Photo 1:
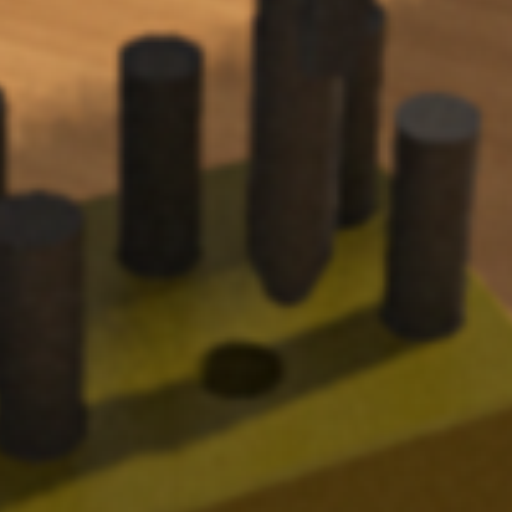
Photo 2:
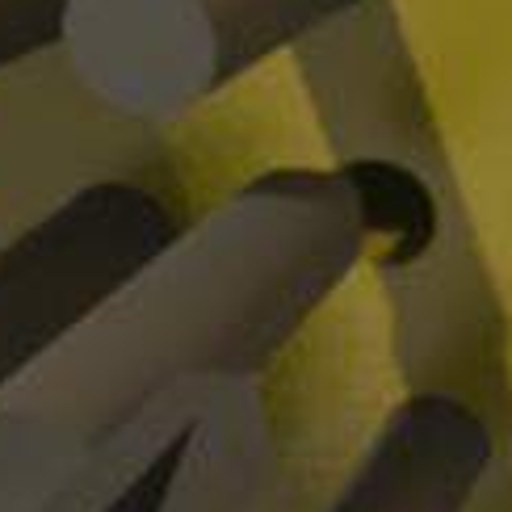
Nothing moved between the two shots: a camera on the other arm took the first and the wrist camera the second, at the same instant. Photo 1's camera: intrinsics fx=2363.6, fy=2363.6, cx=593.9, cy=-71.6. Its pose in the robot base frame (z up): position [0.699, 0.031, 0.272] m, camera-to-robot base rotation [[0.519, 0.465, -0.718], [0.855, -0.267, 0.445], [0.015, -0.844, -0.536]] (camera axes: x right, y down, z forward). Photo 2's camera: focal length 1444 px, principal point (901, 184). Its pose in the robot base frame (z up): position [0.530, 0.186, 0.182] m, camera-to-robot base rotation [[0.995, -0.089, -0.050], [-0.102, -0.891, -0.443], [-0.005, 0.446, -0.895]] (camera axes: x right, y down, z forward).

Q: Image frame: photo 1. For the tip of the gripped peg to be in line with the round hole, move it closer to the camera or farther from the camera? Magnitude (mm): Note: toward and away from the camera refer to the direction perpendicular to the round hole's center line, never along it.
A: closer, 2.0 mm
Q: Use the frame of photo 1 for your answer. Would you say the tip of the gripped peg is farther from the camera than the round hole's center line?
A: yes
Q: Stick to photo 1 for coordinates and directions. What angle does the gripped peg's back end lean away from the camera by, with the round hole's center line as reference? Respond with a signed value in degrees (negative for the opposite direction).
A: 0
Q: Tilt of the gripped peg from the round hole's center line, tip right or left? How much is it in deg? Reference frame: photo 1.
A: 0 degrees
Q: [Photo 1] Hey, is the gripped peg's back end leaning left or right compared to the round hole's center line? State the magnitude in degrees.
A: 0 degrees
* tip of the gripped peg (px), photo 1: (287, 292)
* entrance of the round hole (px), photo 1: (239, 369)
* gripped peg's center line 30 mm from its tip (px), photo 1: (295, 112)
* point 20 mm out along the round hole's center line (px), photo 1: (243, 255)
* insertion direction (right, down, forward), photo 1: [-0.10, 0.87, 0.49]
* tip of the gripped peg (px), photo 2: (329, 198)
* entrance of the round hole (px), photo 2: (378, 213)
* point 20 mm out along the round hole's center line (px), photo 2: (305, 291)
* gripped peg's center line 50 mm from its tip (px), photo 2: (44, 471)
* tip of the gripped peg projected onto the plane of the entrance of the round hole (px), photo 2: (373, 157)
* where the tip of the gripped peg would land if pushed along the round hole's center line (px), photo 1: (284, 361)
